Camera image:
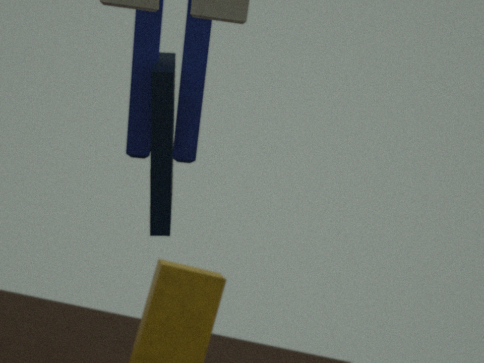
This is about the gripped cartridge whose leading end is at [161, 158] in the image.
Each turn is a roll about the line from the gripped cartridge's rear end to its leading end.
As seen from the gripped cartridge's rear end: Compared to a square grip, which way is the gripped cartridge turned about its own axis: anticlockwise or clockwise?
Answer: Clockwise
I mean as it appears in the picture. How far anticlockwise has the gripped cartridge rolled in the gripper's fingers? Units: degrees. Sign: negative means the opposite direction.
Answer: 4
